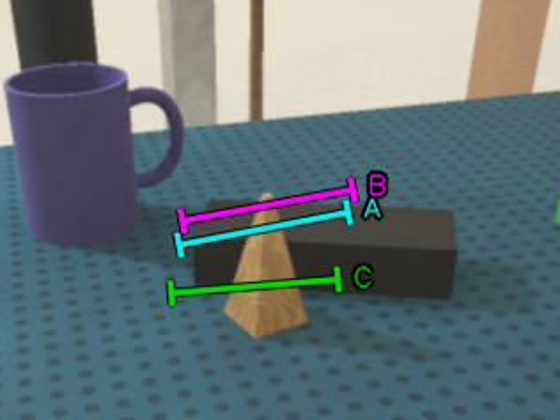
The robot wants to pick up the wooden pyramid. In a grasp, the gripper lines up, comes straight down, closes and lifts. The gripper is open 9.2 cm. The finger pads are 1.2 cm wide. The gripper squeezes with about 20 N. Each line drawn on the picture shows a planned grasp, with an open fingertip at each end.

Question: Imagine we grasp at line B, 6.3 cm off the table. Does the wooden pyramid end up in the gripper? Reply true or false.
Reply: true
